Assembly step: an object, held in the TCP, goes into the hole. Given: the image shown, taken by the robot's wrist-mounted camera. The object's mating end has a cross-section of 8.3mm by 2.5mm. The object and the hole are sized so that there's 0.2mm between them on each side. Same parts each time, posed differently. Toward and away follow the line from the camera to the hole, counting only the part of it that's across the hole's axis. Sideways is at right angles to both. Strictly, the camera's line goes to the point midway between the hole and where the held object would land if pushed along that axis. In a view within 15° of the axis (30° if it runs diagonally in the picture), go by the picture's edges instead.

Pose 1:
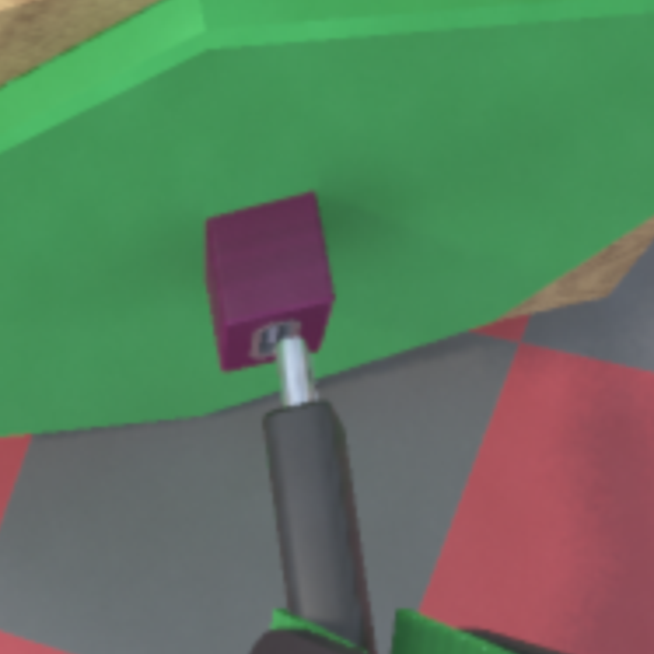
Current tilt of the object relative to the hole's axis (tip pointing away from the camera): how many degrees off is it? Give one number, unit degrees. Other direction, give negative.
2
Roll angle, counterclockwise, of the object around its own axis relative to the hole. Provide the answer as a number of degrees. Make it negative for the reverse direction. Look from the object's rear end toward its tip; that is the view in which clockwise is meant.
12

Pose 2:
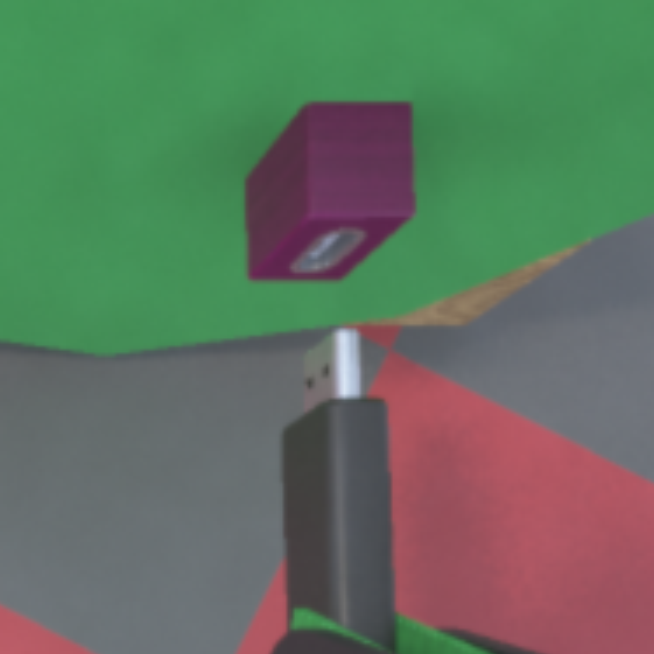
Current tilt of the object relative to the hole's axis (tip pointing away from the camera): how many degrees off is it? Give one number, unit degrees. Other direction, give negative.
0
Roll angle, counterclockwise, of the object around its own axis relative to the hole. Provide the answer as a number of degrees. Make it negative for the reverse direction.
0

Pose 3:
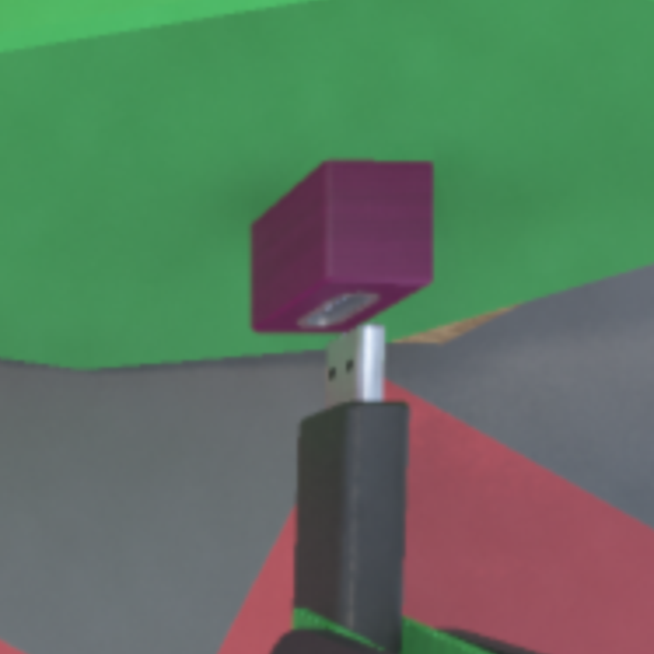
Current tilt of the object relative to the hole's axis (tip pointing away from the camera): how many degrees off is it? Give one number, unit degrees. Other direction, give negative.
-3
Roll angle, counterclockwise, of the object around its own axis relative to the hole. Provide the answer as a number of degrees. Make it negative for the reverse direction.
3

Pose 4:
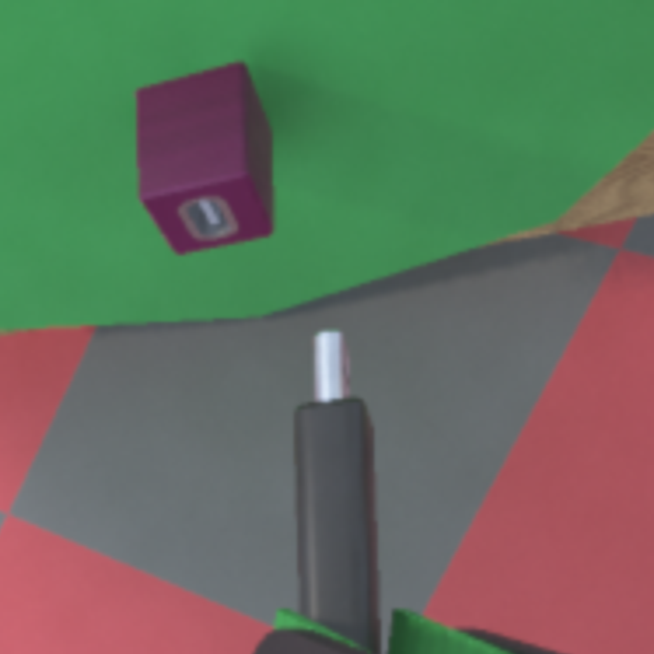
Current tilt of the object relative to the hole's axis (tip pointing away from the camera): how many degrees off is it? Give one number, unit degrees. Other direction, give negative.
0
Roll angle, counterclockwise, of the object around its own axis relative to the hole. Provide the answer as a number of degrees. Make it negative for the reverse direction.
-1

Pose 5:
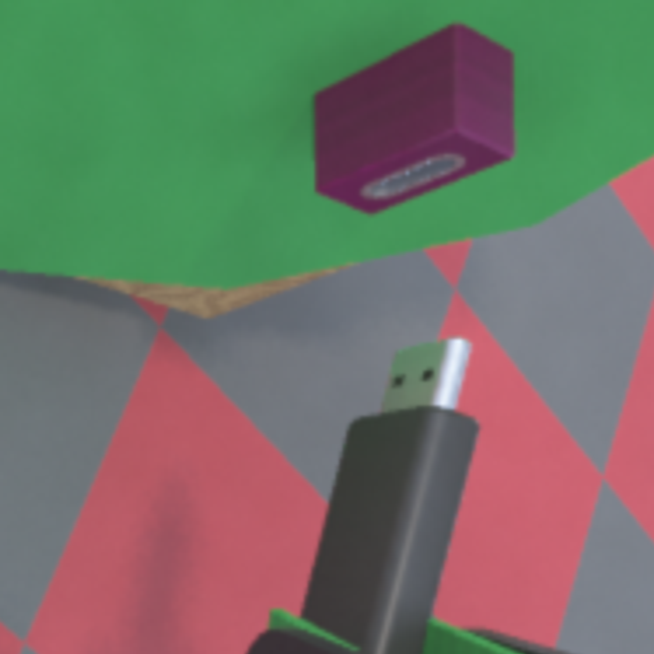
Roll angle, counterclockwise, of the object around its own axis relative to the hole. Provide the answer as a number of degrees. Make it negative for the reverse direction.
15

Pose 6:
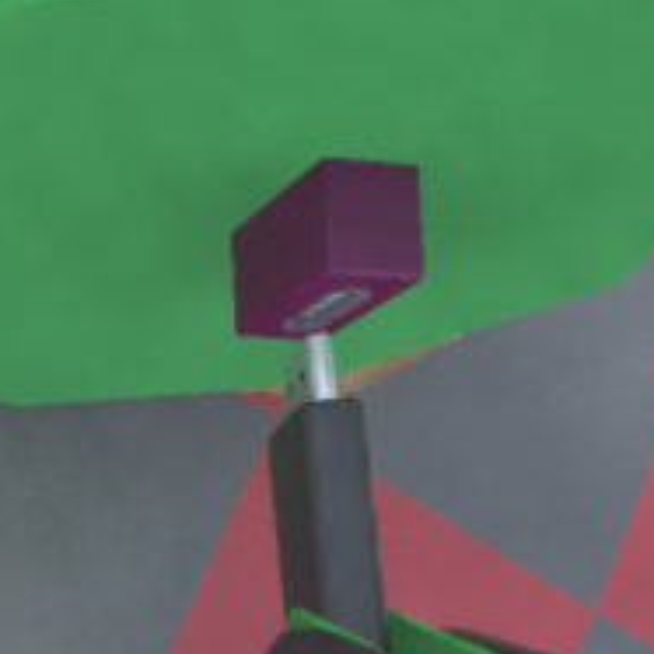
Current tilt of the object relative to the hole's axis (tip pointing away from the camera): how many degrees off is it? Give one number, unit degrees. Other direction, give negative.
0
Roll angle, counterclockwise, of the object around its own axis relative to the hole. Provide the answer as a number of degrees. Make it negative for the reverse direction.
16

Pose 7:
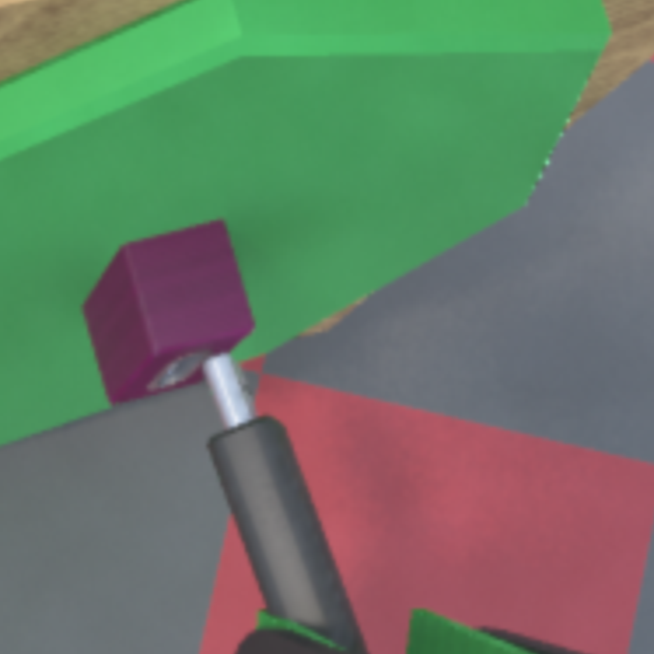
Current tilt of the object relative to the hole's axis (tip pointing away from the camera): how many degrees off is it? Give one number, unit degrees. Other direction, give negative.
-2
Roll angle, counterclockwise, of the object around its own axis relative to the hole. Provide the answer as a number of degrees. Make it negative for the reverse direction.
30

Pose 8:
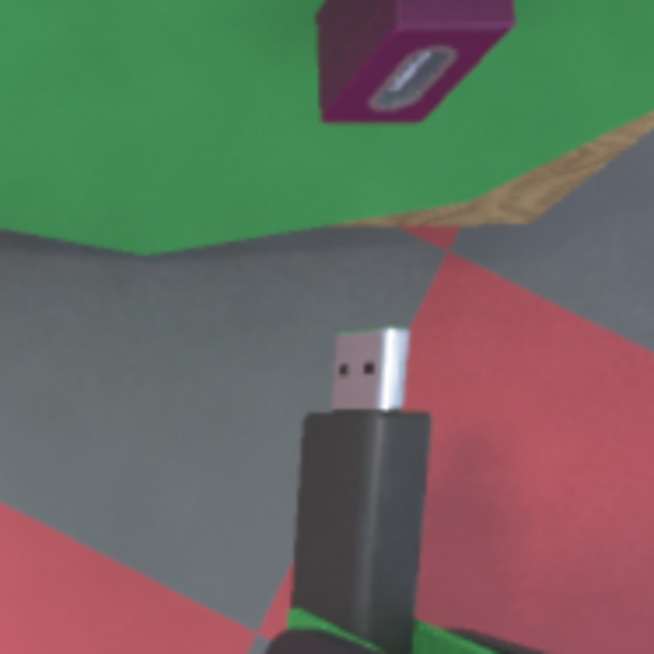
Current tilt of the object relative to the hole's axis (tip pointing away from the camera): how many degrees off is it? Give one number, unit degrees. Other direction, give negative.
-15
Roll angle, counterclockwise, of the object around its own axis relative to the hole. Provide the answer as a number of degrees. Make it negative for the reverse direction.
-10
